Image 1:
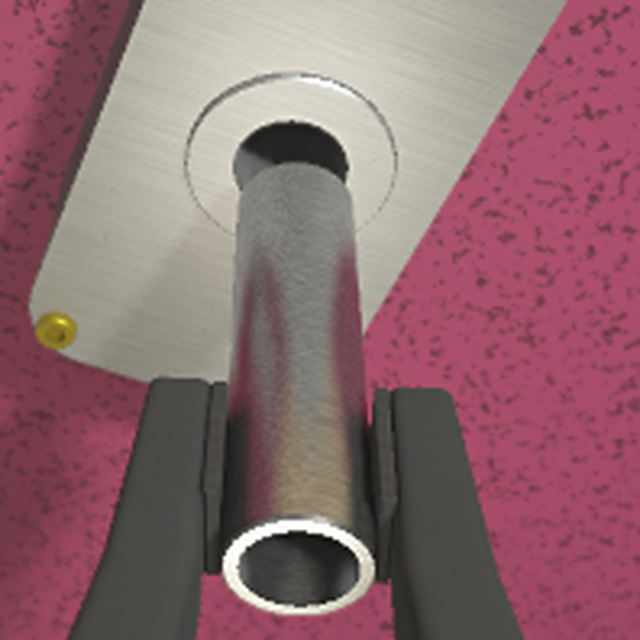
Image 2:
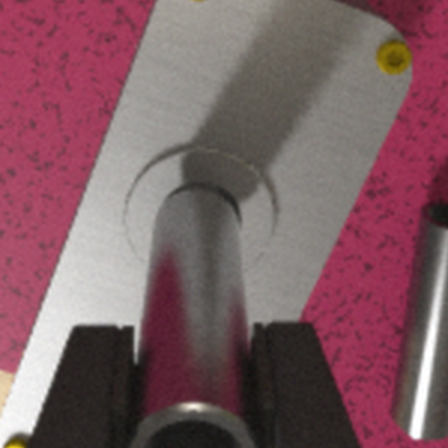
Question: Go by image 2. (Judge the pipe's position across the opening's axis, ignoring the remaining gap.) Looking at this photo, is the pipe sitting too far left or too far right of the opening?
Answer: It's sitting too far left.

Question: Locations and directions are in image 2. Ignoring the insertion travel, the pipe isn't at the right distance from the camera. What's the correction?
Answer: Move it farther from the camera.

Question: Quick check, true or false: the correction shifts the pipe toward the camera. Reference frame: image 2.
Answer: False
